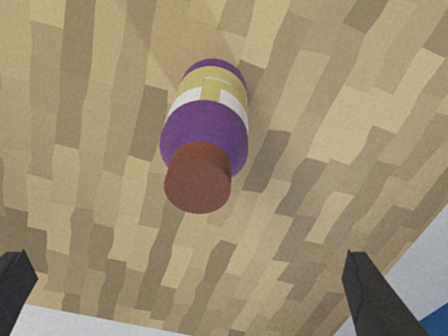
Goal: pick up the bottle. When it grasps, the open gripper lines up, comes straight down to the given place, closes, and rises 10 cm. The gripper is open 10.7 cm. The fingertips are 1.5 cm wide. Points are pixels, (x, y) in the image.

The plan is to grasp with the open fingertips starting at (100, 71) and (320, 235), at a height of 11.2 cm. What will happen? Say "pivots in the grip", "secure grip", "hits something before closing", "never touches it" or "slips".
never touches it
